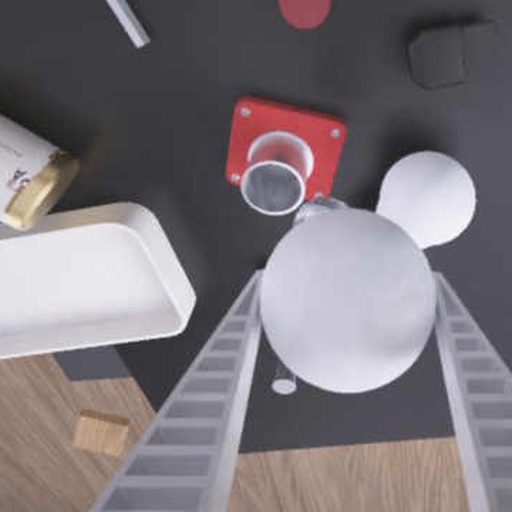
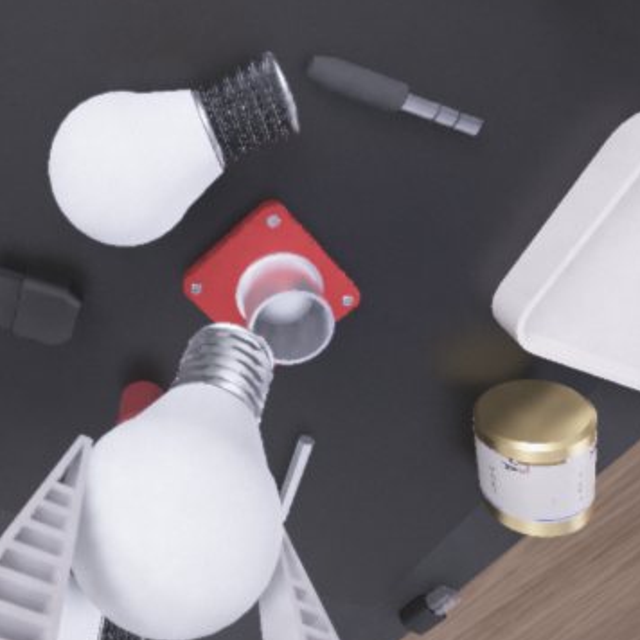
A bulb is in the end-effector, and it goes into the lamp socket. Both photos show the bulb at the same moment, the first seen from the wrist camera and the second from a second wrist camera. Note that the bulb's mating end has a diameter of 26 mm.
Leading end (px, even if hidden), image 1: (324, 226)
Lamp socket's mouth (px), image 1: (272, 189)
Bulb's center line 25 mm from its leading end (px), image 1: (332, 251)
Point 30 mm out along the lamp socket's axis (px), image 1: (261, 228)
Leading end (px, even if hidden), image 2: (231, 355)
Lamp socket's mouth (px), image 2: (291, 328)
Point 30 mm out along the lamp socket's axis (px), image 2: (307, 378)
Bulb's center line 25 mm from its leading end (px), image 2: (209, 417)
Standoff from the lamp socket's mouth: 3.30 cm
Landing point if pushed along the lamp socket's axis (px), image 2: (224, 302)
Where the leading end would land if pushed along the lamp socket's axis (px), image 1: (327, 182)
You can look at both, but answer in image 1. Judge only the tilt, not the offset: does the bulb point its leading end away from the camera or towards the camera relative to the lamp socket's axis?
Away
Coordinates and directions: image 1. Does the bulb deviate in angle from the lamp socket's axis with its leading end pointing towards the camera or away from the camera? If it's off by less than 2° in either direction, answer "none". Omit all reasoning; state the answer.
Away
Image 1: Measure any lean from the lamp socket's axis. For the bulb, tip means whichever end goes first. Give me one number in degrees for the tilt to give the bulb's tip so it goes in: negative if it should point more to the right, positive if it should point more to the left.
-6°
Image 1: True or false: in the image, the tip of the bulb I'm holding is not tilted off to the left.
False
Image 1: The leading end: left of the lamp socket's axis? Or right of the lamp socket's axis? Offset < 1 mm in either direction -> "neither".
Right
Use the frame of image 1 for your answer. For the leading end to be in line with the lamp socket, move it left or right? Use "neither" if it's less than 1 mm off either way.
Left
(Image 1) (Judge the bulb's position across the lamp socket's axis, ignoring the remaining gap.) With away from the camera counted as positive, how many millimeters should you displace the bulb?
8.6 mm
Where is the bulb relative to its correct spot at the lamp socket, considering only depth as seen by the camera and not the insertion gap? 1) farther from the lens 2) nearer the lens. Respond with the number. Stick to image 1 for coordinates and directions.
2
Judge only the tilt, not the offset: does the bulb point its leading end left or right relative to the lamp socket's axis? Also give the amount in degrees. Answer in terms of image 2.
19° right
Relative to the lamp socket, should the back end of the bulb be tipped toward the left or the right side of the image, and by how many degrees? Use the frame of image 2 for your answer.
Toward the right side, 19 degrees
